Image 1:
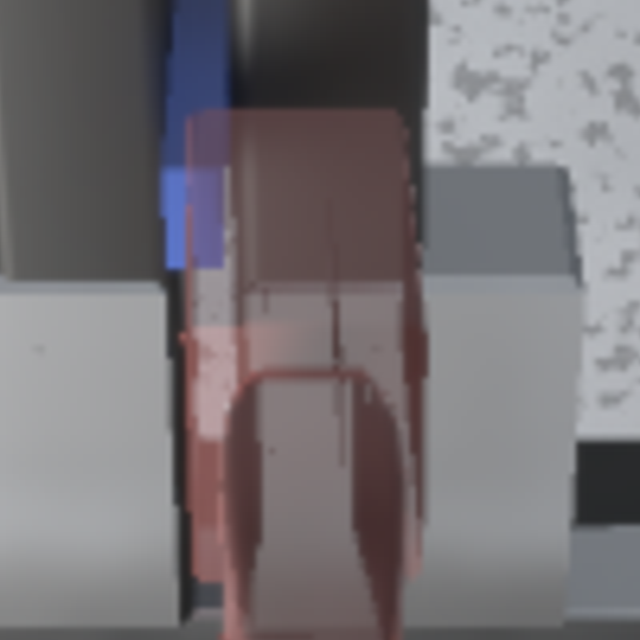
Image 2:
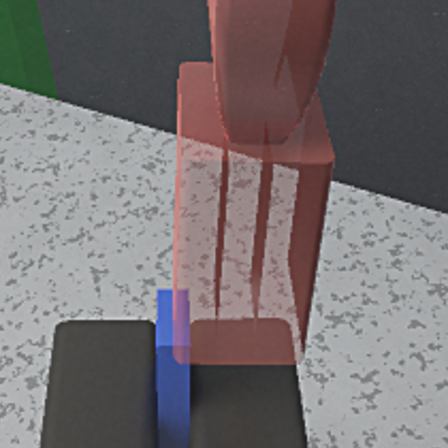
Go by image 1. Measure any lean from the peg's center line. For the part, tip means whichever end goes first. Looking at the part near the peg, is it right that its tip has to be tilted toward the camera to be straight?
Yes
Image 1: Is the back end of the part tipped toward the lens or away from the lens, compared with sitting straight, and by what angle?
Toward the lens, 7°
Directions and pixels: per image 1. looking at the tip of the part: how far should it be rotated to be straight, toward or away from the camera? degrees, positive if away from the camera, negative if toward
-7°
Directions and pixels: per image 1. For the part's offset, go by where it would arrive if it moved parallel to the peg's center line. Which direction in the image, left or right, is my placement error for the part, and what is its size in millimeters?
Right, 6 mm
